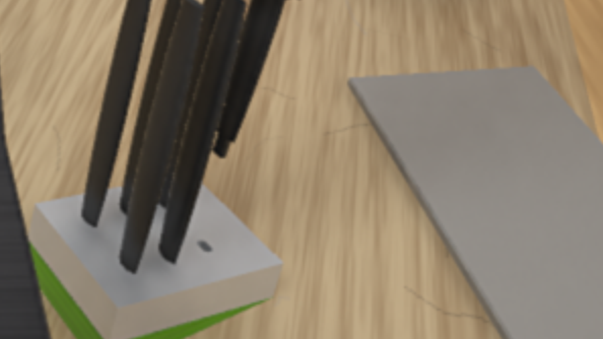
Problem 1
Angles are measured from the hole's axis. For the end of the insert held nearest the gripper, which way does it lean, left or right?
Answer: right

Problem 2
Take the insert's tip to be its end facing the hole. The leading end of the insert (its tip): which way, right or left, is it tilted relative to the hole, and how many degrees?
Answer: Left, 2°

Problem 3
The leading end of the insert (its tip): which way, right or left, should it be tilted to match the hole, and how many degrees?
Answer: Right, 2°

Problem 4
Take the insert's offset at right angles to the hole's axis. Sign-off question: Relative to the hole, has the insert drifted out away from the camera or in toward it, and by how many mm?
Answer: Out away from the camera, 2.6 mm

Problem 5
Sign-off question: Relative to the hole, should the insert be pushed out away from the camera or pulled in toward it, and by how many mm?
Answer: In toward the camera, 2.6 mm

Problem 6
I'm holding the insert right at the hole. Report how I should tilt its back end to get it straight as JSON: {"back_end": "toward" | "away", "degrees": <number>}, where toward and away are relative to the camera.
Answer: {"back_end": "toward", "degrees": 2}

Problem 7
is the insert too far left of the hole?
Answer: yes

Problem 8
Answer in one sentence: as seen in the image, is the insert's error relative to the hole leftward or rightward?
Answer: Its error is leftward.
